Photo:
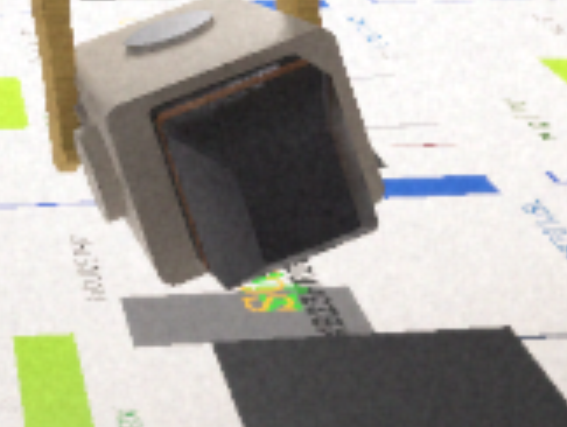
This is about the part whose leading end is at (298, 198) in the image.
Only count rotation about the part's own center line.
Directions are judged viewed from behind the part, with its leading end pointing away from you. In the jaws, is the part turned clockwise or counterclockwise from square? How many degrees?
clockwise, 17°

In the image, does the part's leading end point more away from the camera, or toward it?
toward

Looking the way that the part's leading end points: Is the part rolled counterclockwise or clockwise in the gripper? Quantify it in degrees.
clockwise, 17°

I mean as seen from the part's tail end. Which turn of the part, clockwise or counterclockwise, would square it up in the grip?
counterclockwise

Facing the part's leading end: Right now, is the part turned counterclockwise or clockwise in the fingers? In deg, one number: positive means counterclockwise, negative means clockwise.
17
